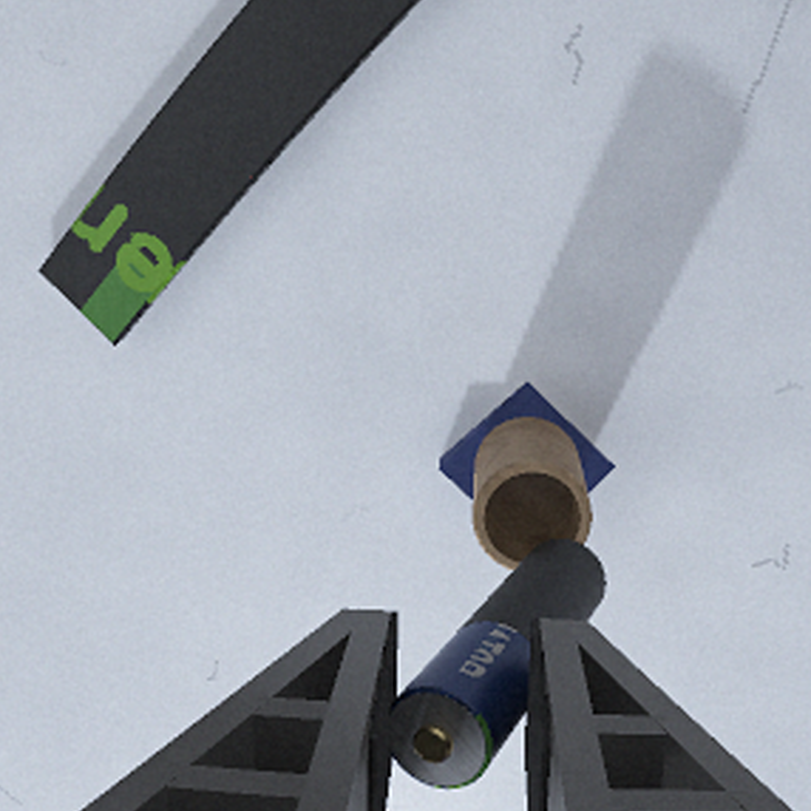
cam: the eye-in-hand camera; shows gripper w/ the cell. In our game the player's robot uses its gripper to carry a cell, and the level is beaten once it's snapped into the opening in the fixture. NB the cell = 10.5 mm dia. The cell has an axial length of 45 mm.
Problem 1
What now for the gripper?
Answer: Tilt the cell's back end 18.3° right and 2.6° to the far side, pivoting on its tip. Move the cell 3.0 mm left and 5.2 mm to the near side. Then push it straight in.
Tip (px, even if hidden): [564, 578]
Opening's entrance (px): [532, 518]
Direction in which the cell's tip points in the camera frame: [0.25, -0.21, 0.95]
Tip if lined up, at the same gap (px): [534, 541]
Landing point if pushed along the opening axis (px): [560, 554]
